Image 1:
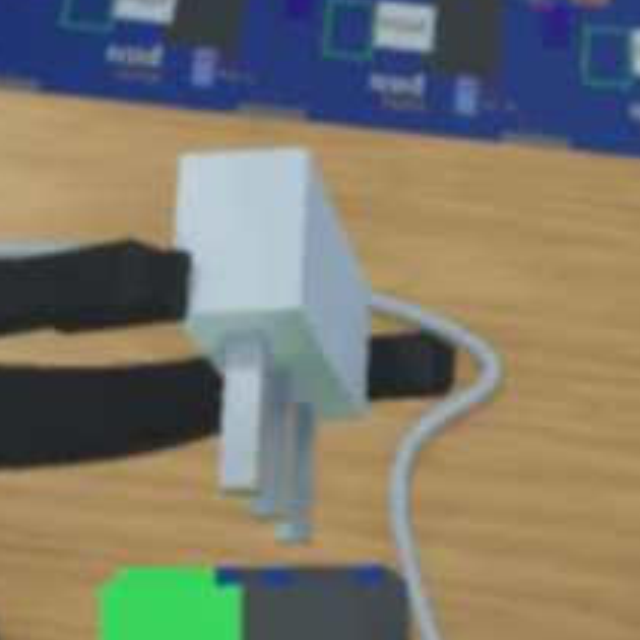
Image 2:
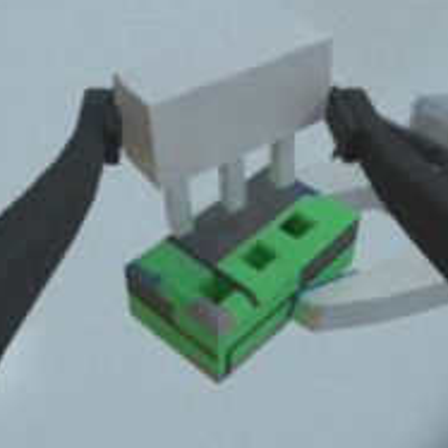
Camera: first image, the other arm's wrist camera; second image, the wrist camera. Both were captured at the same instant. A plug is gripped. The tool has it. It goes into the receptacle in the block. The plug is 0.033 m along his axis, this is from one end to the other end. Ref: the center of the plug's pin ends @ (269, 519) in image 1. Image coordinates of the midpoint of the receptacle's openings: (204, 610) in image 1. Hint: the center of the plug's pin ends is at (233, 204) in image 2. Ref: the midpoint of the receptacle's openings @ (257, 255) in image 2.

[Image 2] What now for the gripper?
Tilt the plug's back end 3° to the right and 3° nearer to the camera, pivoting on its leading end. Twist it 14° anticlockwise, as seen from its back end. Move the plug 5.2 mm to the right and 4.5 mm nearer to the camera. Then push it straight in.
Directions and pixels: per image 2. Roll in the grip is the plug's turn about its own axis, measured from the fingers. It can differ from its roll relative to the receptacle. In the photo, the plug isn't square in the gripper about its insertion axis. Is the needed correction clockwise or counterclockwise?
Clockwise
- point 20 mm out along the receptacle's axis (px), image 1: (203, 425)
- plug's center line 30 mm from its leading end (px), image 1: (283, 255)
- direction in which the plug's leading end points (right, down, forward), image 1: [-0.03, 0.96, -0.26]
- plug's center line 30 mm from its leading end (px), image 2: (226, 71)
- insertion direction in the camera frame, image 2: [0.05, 0.83, 0.55]
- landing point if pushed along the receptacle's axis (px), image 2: (232, 238)
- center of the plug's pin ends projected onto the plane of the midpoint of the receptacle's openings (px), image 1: (271, 609)
